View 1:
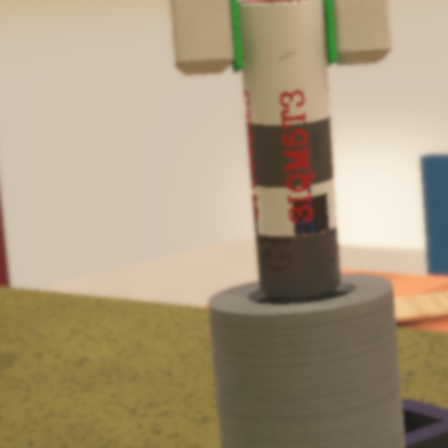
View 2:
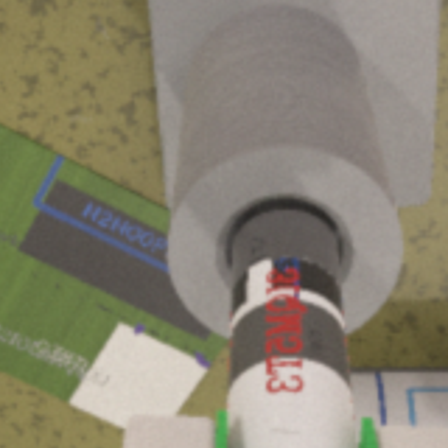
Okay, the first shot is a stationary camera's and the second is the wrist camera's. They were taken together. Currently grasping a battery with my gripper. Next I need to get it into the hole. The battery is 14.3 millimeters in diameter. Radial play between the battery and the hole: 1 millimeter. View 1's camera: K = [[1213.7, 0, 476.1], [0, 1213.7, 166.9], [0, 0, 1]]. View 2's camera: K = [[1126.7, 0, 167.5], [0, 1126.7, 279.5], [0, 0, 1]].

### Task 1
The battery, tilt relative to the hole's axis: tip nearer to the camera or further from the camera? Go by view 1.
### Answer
Further
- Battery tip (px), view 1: (300, 286)
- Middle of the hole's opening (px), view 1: (301, 292)
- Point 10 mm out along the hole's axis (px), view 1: (297, 235)
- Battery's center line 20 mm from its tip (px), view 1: (292, 175)
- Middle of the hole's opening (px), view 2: (284, 254)
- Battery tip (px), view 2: (284, 251)
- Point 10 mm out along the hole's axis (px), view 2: (286, 294)
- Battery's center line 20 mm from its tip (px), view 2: (287, 348)
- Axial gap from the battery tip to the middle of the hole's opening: 0.8 mm
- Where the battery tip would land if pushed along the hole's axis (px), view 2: (284, 248)
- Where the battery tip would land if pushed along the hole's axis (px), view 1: (301, 291)
